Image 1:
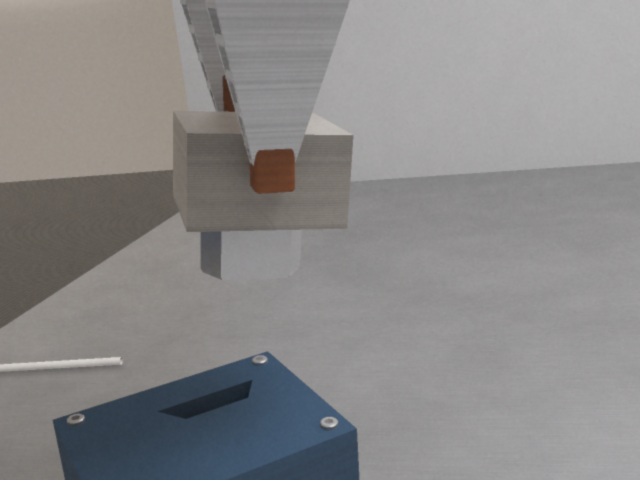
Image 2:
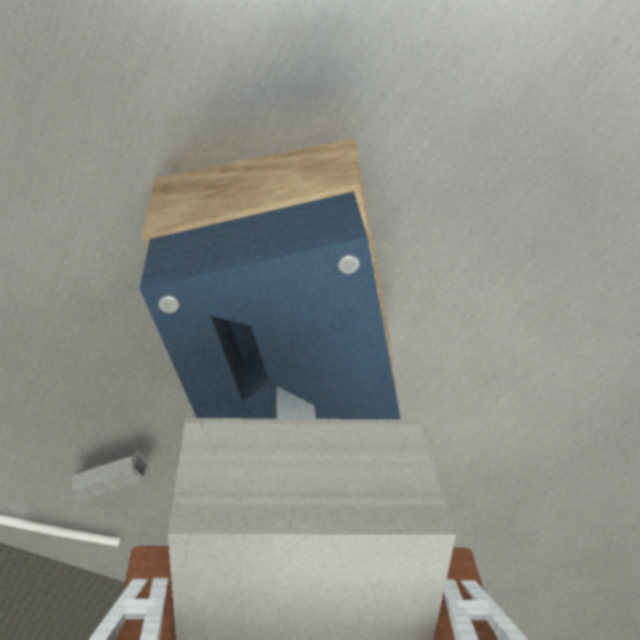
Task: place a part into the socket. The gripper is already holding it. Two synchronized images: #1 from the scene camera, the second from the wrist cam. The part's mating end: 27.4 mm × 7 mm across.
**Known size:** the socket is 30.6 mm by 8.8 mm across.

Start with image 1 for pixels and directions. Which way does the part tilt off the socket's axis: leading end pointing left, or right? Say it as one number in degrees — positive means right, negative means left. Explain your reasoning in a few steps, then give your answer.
Leading end at [253, 274]
20 mm back along its center line: [255, 202]
If it were straight, that would be at [246, 203]
The difference has a component of 9.4 px right
At about 3.86 px/mm, that's 9.4 / 3.86 = 2.4 mm
Its back end leans asin(2.4 / 20) = 7° that way, so its leading end points left
=> -7

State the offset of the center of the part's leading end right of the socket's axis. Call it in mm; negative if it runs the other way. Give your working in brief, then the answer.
Leading end at [253, 274], socket at [211, 401]
Gap along the axis ≈ 41.5 mm
Pushed straight in, it lands at [266, 408]
Its miss has a component of 53.2 px right
Scale that way ≈ 3.48 px/mm
Offset = 53.2 / 3.48 = 15.3 mm
=> 15.3

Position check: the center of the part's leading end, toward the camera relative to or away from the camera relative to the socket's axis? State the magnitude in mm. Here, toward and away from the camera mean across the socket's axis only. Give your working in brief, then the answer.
Image 1: leading end at [253, 274], socket at [211, 401]
Image 2: leading end at [293, 441], socket at [243, 357]
Let g be the gap along the axis, d the offset away from image 1's camera, and s the offset to the right in image 1
s ≈ 15.3 mm
In image 1 it looks 31.4 mm out along the axis: 0.86 g + 0.51 d - 0.02 s = 31.4
In image 2 it looks 9.4 mm across the axis (right is positive): -0.99 d + 0.11 s = 9.4
Solving: g = 41.5 mm, d = -7.8 mm
=> toward, 7.8 mm

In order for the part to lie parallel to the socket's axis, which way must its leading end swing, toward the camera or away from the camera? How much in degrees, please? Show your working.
If it were straight, the part would be seen about 68° from end-on
It's seen about 71° from end-on
Its back end leans 71 - 68 = 3° away from the camera, so its leading end points toward the camera
=> away, 3°

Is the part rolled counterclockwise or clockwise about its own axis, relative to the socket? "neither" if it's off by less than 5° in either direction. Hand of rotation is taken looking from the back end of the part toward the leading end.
clockwise
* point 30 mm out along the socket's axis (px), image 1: [200, 308]
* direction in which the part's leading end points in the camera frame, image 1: [-0.06, 0.96, 0.29]
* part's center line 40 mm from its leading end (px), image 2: [305, 626]
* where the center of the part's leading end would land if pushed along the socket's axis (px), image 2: [282, 312]

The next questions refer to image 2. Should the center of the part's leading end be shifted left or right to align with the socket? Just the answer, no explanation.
left
